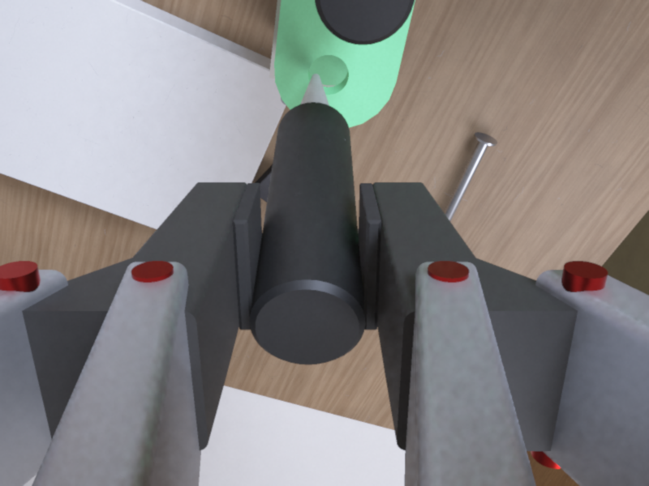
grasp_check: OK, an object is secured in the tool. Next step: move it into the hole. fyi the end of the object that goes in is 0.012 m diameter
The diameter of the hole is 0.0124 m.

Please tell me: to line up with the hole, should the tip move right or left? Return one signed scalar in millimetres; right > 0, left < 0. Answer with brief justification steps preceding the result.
Tip at (315, 77), hole at (328, 75)
Gap along the axis ≈ 3.3 mm
Pushed straight in, it lands at (315, 73)
Its miss has a component of 12.7 px left
Scale that way ≈ 3.26 px/mm
Offset = 12.7 / 3.26 = 3.9 mm
Answer: 3.9
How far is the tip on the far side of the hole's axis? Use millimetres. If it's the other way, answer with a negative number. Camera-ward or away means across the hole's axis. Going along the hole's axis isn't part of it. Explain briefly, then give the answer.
Tip at (315, 77), hole at (328, 75)
Gap along the axis ≈ 3.3 mm
Pushed straight in, it lands at (315, 73)
Its miss has a component of 1.2 px toward the camera
Scale that way ≈ 3.21 px/mm
Offset = 1.2 / 3.21 = 0.4 mm
Answer: -0.4
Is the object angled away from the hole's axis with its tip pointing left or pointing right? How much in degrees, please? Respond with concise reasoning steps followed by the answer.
Tip at (315, 77)
50 mm back along its center line: (313, 154)
If it were straight, that would be at (312, 150)
The difference has a component of 0.3 px right
At about 4.3 px/mm, that's 0.3 / 4.3 = 0.1 mm
Its tail end leans asin(0.1 / 50) = 0° that way
Answer: 0°
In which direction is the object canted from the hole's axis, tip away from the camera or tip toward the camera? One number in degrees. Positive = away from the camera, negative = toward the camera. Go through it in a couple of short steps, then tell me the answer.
Tip at (315, 77)
50 mm back along its center line: (313, 154)
If it were straight, that would be at (312, 150)
The difference has a component of 3.2 px away from the camera
At about 3.9 px/mm, that's 3.2 / 3.9 = 0.8 mm
Its tail end leans asin(0.8 / 50) = 1° that way, so its tip points toward the camera
Answer: -1
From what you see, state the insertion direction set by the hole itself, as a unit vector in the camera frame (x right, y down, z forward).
[0.00, -0.57, 0.82]
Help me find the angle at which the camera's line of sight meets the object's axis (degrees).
20
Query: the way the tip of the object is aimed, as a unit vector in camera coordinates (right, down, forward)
[0.00, -0.58, 0.81]
